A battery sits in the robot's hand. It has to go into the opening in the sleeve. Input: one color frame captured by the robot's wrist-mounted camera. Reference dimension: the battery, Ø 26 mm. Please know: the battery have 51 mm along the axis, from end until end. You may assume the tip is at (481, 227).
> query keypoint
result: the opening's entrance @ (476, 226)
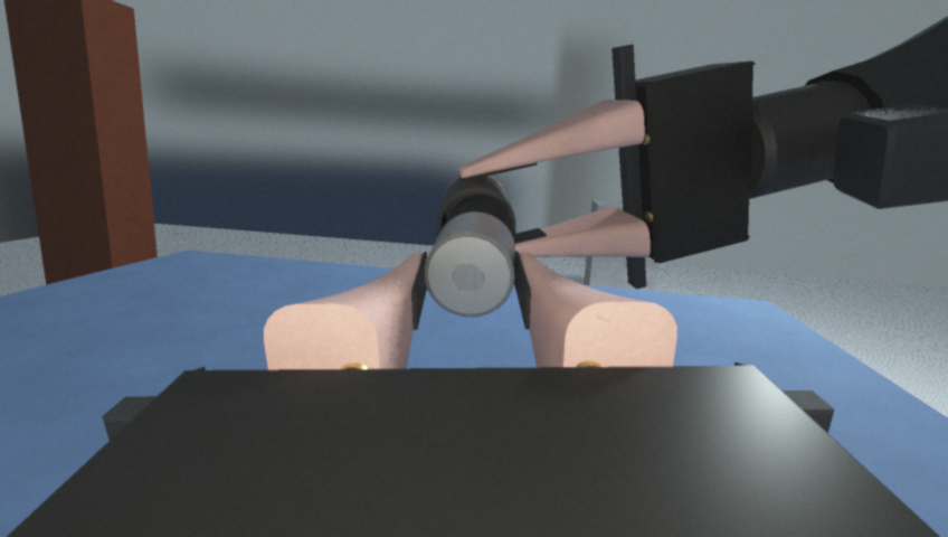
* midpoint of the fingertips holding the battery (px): (471, 267)
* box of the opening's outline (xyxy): [441, 192, 511, 259]
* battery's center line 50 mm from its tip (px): (468, 276)
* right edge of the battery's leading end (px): (515, 226)
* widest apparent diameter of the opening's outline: 70 px
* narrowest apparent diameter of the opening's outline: 67 px
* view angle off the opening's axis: 15 deg
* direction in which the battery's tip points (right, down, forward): [0.08, -0.34, 0.94]
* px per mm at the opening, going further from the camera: 2.5
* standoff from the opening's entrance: 1.3 mm
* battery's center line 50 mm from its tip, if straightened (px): (485, 275)
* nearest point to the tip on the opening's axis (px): (476, 227)
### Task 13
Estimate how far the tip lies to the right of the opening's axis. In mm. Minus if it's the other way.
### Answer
2.1
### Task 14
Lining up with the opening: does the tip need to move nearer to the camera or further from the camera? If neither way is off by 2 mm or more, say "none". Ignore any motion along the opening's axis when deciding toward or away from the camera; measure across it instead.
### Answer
none
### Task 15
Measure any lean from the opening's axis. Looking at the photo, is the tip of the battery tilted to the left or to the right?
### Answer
To the right.
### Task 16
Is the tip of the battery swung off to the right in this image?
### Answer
Yes.
